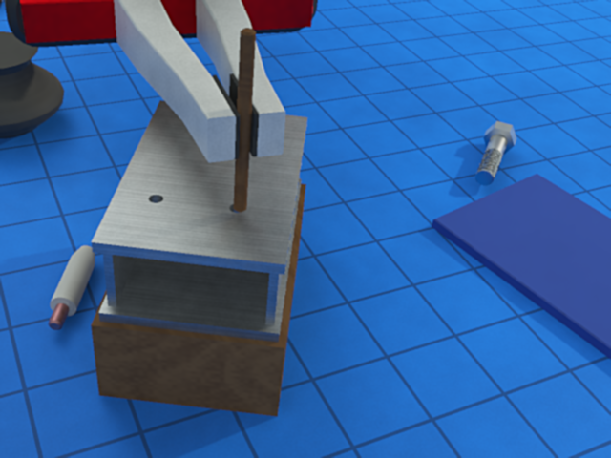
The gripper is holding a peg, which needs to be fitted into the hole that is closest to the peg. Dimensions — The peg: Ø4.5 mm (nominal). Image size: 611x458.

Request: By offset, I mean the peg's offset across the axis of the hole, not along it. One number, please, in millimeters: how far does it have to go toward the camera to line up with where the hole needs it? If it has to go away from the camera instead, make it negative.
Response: -3 mm
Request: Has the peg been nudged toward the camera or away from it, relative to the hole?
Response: Toward it
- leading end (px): [240, 209]
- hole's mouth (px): [236, 208]
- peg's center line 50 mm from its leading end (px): [246, 71]
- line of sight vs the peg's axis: 54 deg
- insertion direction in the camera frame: [-0.09, 0.79, 0.61]
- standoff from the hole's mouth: 2 mm
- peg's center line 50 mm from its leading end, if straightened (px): [246, 71]
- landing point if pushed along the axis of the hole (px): [239, 213]
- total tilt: 0 deg
